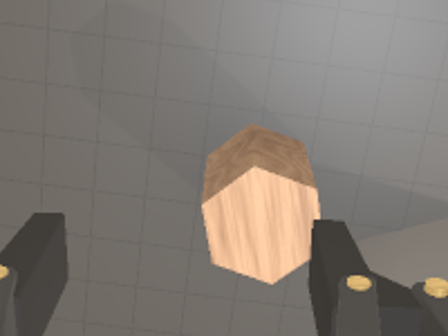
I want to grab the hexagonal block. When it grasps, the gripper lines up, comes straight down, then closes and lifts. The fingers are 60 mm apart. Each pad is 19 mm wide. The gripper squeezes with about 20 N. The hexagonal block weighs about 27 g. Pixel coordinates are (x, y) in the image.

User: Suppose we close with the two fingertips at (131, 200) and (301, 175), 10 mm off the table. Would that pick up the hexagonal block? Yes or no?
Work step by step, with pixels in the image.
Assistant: Way in: a finger hits the hexagonal block at (308, 187).
Answer: No
